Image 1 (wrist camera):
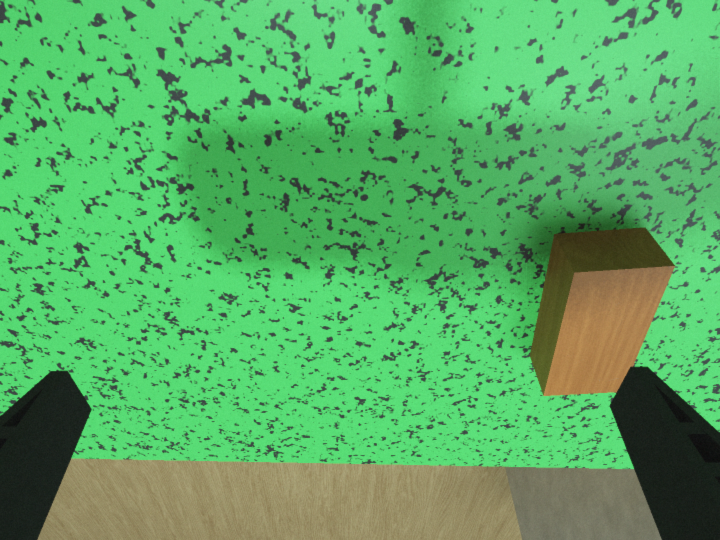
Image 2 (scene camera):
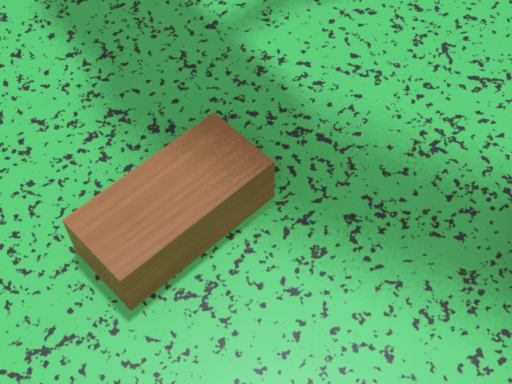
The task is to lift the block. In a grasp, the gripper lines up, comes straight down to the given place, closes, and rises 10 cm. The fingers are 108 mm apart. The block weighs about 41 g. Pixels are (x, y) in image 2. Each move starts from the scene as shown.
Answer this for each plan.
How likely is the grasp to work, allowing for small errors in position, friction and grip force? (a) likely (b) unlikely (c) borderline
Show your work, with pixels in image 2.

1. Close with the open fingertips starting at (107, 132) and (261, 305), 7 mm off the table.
Way in: clear.
The fingers overlap it by 17 mm from their tips.
Width at the pads: 37 mm
Once gripped, the pads press on it about 5° from head-on.
Weight: about 41 g
Center of mass: (174, 207), 2 mm horizontally from the middle of where it's gripped
The pads can hold that.
Answer: a

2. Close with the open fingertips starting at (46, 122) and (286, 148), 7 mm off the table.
Way in: clear.
The fingers overlap it by 17 mm from their tips.
They only catch its edge, so the first finger pushes it aside.
Answer: b

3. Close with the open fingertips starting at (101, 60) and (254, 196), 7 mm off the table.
Way in: a finger hits the block at (241, 180).
Answer: b
